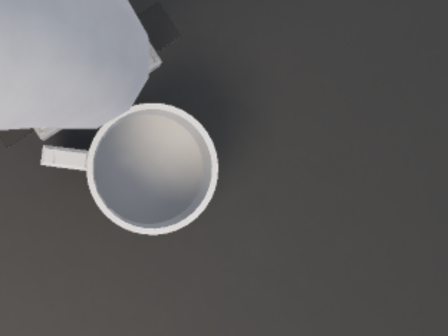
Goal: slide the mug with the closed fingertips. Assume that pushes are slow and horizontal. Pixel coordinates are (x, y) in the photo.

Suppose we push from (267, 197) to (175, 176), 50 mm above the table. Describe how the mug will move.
It slides along with almost no turn.
